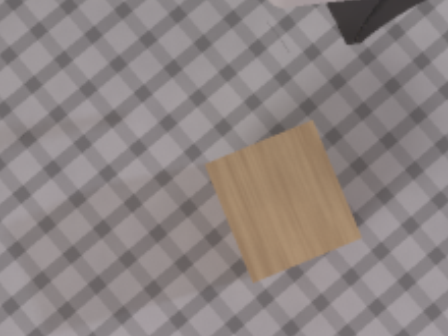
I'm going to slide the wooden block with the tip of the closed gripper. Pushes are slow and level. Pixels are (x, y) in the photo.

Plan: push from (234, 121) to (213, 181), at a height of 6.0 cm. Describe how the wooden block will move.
It slides, and turns counterclockwise by about 20° (seen from above).
